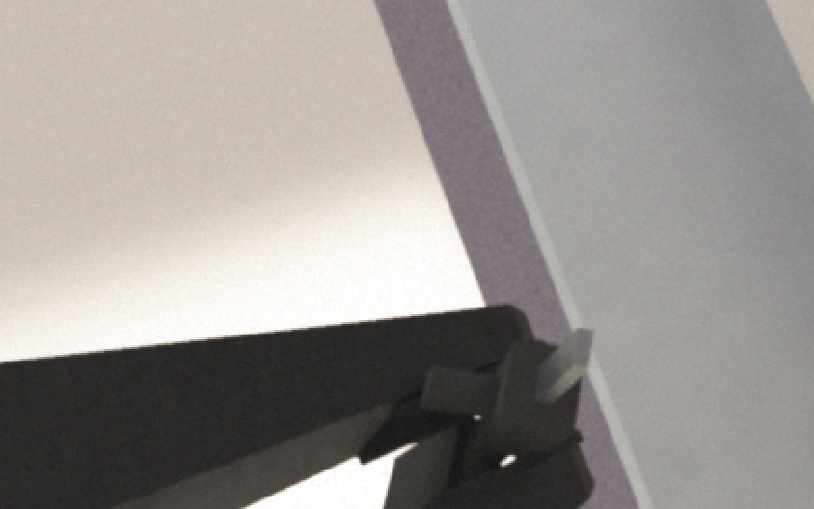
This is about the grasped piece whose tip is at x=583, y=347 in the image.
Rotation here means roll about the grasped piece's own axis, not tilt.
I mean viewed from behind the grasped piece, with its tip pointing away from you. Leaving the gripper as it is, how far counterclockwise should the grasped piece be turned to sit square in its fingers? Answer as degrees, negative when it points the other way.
-32.0

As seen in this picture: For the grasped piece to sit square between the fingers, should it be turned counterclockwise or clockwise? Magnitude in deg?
counterclockwise, 32.0°

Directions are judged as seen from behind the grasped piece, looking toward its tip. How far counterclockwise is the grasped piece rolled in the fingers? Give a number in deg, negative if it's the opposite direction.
+32.0
